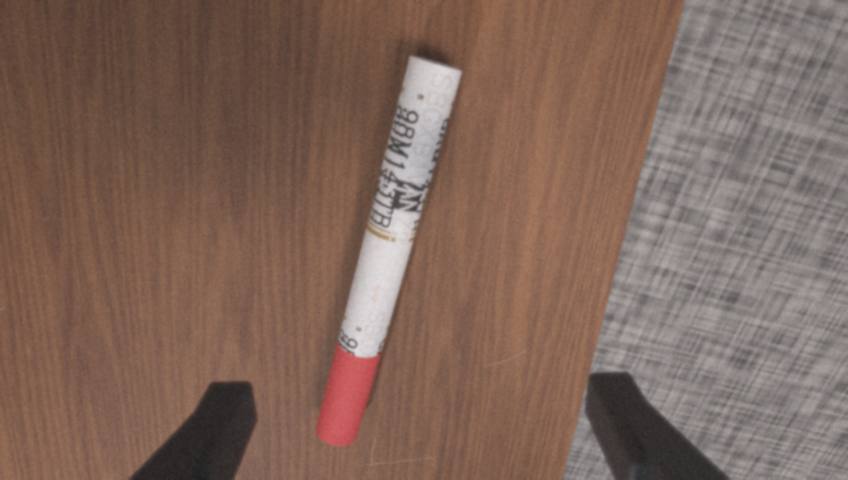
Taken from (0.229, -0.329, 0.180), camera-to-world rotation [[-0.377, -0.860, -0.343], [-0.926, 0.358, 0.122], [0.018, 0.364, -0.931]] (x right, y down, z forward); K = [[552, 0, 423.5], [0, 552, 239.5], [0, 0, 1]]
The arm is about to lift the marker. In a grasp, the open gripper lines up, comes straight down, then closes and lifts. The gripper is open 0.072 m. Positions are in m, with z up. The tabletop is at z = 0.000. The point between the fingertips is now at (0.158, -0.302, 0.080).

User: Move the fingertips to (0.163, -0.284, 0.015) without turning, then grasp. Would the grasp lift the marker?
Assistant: No.
